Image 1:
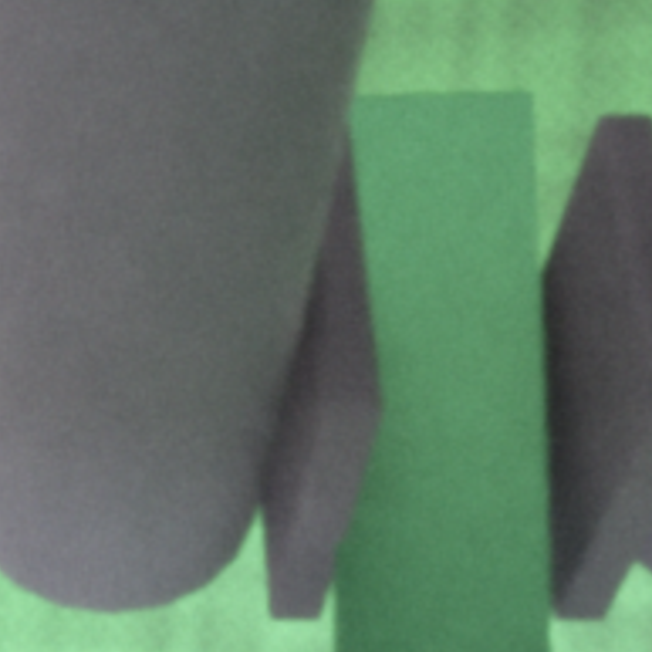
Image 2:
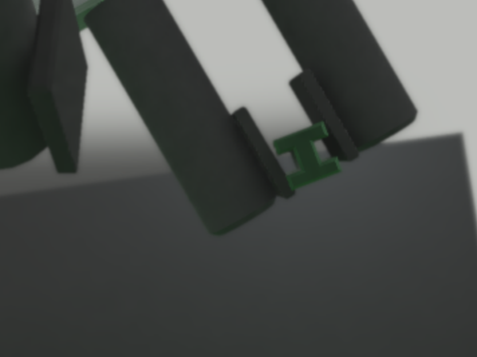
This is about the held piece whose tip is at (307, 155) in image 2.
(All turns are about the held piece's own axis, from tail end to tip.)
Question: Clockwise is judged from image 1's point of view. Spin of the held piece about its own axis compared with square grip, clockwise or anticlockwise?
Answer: Anticlockwise

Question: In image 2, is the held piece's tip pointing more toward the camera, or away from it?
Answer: Toward
